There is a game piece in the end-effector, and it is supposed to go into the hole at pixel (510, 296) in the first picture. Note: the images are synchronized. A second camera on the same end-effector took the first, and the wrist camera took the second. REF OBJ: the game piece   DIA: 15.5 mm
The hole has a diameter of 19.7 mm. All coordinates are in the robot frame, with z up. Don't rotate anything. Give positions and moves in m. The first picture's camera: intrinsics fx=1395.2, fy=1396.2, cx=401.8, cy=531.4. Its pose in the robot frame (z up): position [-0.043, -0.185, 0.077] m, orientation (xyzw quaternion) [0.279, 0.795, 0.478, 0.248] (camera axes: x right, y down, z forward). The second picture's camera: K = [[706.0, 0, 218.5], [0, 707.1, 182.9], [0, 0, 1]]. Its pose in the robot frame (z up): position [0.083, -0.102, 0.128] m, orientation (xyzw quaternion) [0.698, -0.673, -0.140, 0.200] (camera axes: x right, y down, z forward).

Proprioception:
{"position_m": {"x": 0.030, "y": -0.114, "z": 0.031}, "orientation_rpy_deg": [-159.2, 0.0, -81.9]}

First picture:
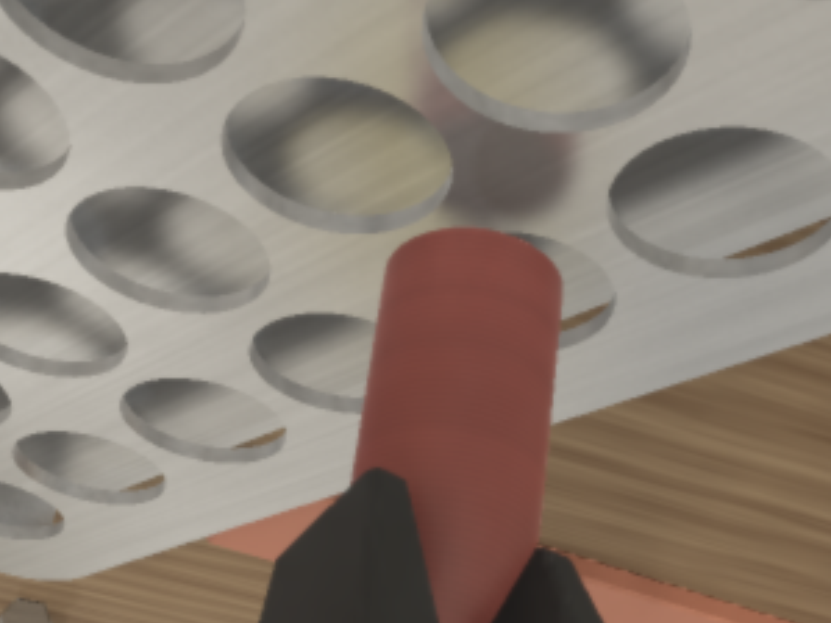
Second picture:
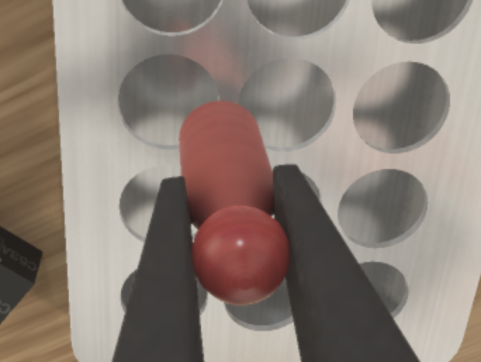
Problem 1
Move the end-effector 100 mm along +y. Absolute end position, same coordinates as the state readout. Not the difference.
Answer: {"x": 0.030, "y": -0.014, "z": 0.031}

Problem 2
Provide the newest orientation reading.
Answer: [-159.2, 0.0, -81.9]

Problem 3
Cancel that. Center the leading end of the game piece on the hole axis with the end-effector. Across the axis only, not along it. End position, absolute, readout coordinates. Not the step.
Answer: {"x": 0.035, "y": -0.104, "z": 0.031}
